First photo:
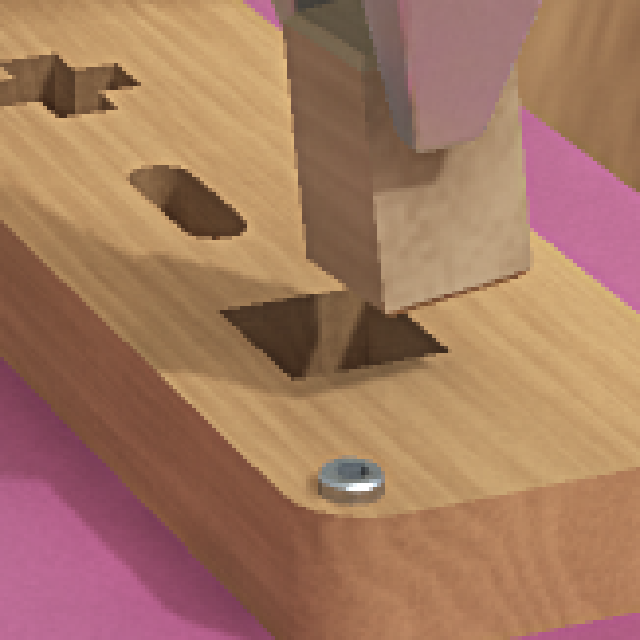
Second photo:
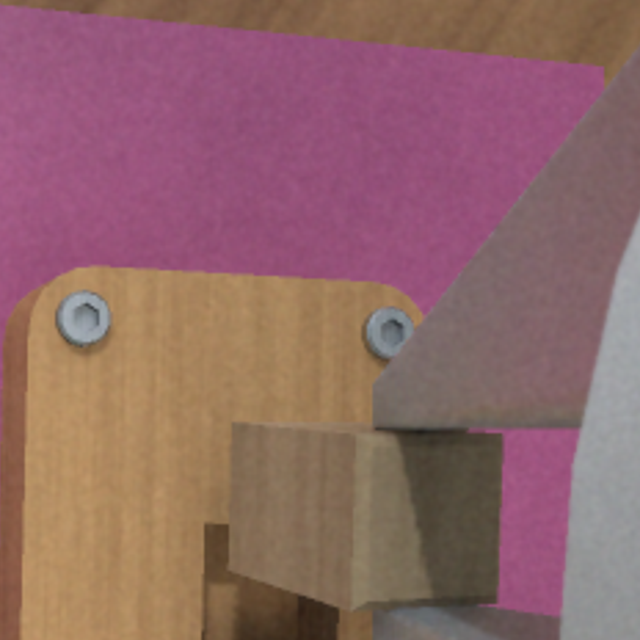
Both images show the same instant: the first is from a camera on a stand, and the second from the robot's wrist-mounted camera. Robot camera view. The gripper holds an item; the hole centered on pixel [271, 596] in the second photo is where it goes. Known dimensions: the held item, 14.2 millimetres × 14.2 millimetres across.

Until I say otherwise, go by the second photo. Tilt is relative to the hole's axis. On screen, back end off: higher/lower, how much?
Lower, 2°

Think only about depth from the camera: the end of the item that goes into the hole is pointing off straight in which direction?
Toward the camera

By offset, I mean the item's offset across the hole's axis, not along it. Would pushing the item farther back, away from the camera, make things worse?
No

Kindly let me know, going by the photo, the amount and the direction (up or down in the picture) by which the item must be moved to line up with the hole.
Down, 10.5 mm

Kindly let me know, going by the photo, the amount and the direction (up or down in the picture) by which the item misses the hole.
Up, 10.5 mm

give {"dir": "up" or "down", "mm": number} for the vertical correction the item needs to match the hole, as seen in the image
{"dir": "down", "mm": 10.5}
